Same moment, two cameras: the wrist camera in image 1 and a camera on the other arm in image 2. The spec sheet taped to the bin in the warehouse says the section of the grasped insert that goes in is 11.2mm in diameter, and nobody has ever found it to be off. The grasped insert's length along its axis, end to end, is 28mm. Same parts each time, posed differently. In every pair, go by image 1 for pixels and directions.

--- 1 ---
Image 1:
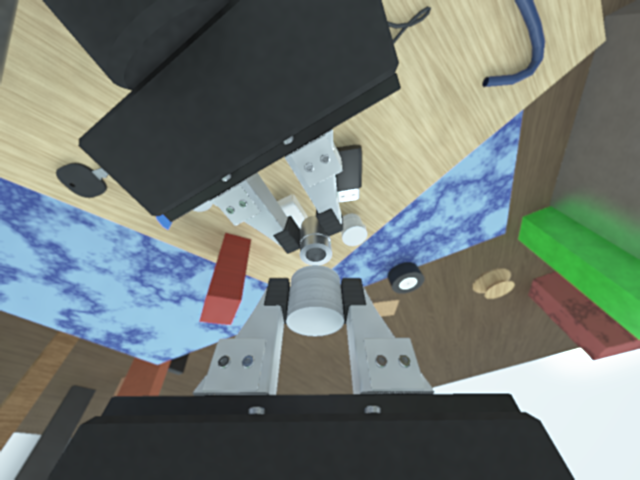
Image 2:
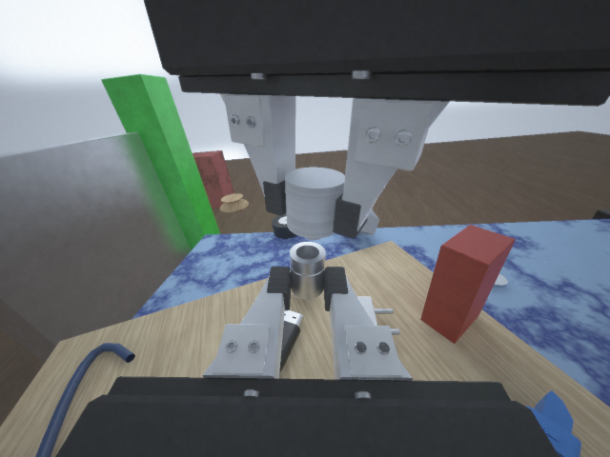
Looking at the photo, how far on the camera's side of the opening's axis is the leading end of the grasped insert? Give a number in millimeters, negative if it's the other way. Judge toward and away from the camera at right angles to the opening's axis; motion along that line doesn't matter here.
-5
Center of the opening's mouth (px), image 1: [315, 255]
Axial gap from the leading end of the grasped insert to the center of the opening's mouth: 8 mm

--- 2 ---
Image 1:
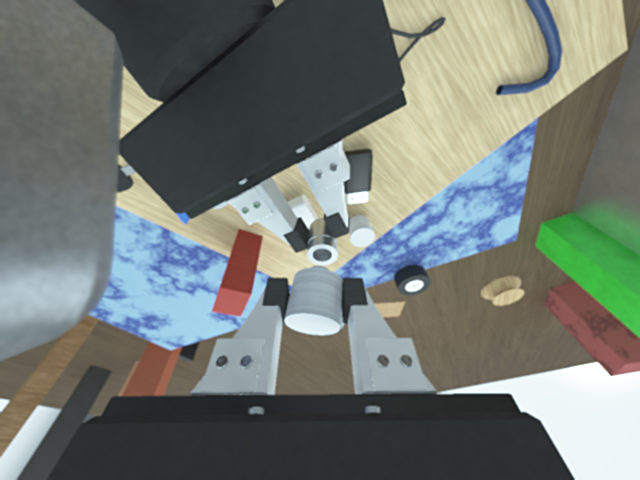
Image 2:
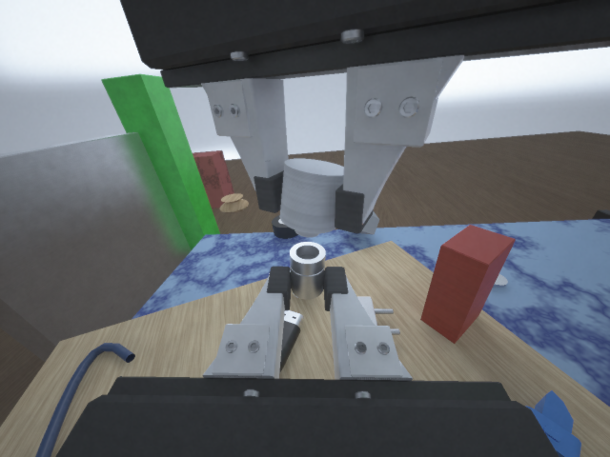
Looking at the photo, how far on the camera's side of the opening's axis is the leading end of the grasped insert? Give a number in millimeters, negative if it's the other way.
3
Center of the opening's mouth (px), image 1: [322, 255]
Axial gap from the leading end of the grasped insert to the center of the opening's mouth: 14 mm

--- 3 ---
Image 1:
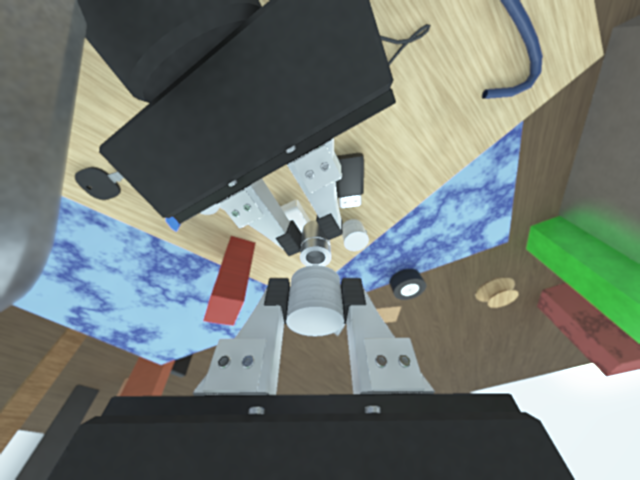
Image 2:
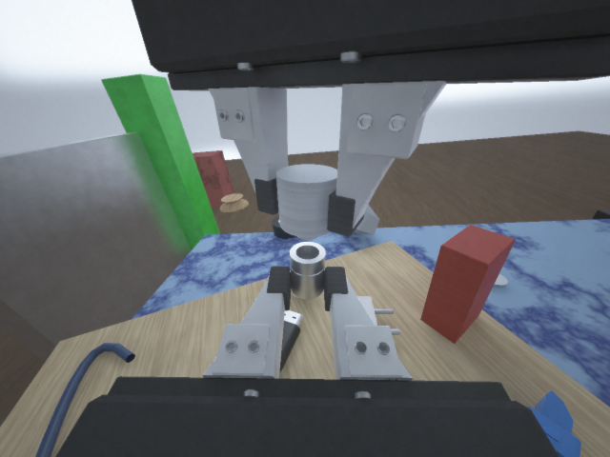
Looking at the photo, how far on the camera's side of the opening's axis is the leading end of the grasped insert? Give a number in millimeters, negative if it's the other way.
0
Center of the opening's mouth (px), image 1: [315, 257]
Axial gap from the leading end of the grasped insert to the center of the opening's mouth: 10 mm
